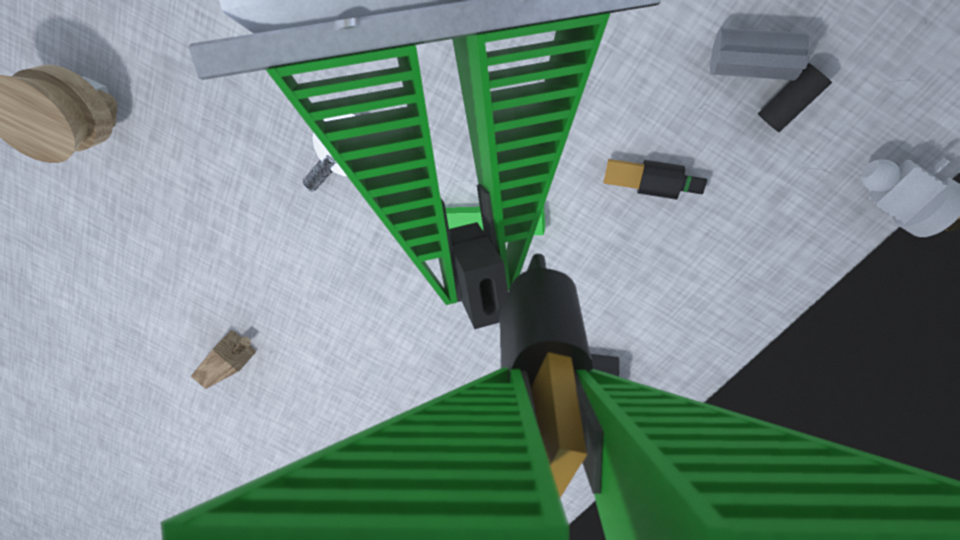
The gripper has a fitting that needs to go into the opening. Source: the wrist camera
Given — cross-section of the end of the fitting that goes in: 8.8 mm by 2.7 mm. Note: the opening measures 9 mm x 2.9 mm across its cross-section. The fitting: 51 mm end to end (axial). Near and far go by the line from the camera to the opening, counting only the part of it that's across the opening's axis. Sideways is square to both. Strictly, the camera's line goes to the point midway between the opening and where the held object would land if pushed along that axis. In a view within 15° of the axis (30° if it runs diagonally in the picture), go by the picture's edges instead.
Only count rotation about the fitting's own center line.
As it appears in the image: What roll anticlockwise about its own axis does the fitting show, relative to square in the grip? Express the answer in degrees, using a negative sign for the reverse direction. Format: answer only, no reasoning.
-16
